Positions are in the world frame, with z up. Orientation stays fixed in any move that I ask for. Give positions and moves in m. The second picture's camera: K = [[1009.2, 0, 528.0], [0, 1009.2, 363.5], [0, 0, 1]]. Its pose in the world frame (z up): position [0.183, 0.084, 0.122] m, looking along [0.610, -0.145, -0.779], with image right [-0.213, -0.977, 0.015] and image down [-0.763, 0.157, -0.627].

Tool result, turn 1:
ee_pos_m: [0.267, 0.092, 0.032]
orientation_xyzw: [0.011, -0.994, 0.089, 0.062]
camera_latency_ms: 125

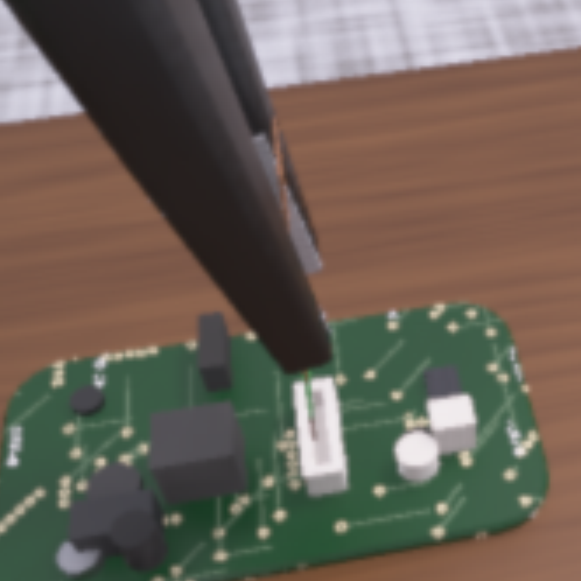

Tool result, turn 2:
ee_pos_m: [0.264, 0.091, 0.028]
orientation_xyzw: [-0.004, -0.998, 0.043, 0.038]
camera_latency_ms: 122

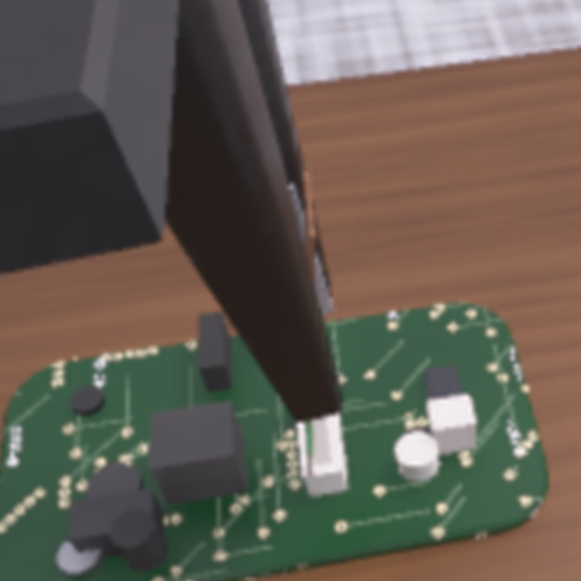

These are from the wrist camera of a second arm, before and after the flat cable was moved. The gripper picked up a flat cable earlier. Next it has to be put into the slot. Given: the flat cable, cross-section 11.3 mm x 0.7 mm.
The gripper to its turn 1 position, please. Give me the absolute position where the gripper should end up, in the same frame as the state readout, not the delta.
[0.267, 0.092, 0.032]
